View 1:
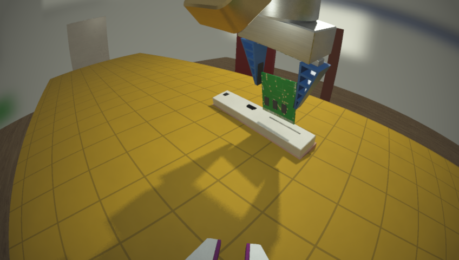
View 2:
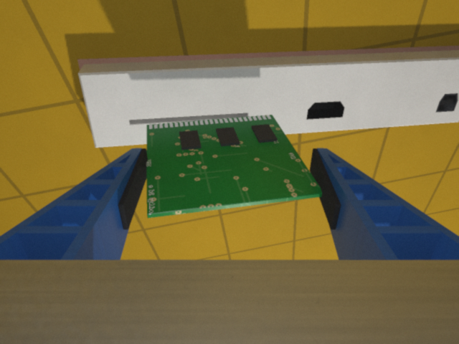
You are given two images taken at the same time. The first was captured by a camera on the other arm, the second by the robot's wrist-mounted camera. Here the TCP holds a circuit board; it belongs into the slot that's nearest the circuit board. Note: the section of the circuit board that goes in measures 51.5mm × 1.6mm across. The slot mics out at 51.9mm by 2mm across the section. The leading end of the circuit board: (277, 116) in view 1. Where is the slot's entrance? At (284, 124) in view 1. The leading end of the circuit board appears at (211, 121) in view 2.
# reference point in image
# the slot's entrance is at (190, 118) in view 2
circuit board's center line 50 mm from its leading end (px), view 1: (278, 79)
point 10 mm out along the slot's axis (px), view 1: (284, 118)
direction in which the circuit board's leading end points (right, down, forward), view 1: [0.13, 0.79, 0.61]
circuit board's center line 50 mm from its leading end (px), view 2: (236, 197)
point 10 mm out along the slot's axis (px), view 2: (191, 128)
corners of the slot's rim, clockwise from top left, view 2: (129, 120), (247, 113), (247, 117), (130, 124)
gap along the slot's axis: 11.7 mm
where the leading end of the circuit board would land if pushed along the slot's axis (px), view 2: (208, 109)
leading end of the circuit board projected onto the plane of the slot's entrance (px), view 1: (277, 123)
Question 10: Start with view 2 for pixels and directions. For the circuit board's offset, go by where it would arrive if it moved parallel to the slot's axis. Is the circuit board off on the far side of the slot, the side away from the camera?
No
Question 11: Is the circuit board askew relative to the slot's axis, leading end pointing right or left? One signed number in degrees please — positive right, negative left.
-1
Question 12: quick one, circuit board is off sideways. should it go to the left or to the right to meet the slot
to the left
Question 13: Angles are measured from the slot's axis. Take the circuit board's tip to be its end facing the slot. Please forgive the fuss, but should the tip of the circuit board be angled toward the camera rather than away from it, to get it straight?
No
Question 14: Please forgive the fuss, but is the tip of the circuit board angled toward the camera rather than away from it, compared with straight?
Yes
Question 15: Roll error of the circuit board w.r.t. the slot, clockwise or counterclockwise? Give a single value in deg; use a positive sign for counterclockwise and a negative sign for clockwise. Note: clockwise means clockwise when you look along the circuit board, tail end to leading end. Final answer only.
0
